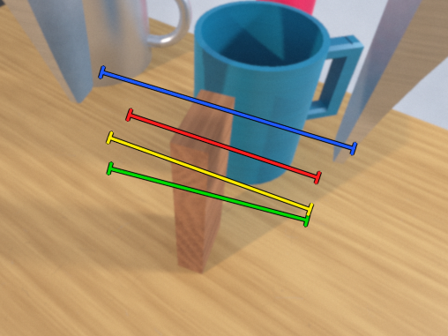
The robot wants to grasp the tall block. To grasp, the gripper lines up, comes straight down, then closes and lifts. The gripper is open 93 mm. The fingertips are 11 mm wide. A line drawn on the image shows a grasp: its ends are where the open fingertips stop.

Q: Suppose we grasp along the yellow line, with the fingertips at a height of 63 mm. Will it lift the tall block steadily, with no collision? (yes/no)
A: yes
